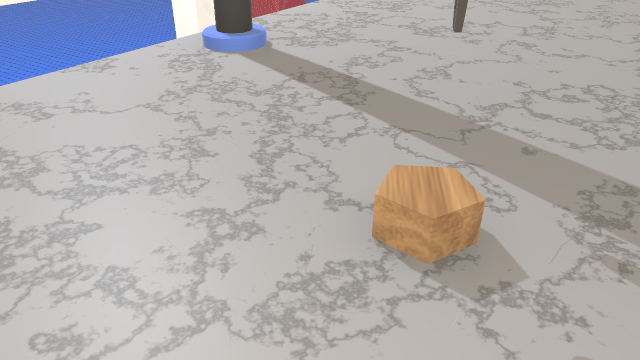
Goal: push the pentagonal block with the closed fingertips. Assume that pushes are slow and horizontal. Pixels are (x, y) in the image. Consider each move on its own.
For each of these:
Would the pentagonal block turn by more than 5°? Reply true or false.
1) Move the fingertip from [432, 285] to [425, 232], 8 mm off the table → false
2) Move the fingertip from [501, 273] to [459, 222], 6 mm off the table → true
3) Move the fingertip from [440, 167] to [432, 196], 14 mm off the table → false
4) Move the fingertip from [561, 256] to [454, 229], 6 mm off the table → false
